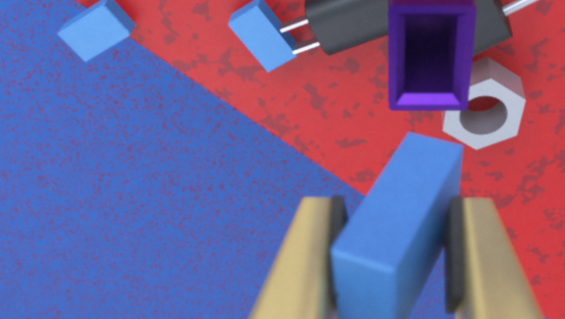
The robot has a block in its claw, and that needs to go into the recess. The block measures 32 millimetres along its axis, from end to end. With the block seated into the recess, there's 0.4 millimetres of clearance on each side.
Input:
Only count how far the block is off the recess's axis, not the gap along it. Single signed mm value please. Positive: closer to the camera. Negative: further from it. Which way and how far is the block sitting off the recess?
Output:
-4.5

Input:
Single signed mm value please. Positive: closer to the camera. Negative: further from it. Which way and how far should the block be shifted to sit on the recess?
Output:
4.5

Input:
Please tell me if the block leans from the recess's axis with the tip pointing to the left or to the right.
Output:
Right

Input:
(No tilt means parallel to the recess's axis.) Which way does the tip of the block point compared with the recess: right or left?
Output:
Right

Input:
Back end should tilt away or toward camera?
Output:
away

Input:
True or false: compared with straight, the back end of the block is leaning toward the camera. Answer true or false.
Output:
true

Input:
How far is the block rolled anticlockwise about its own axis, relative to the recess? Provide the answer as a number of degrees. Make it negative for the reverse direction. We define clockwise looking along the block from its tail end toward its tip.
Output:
0
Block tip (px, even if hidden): [434, 176]
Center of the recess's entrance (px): [430, 61]
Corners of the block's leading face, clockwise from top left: [412, 133], [461, 145], [454, 216], [410, 203]
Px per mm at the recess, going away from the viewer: 4.1
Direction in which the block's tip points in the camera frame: [0.40, -0.62, 0.67]
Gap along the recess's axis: 31.8 mm
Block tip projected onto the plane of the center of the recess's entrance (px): [429, 79]
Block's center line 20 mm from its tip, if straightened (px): [439, 258]
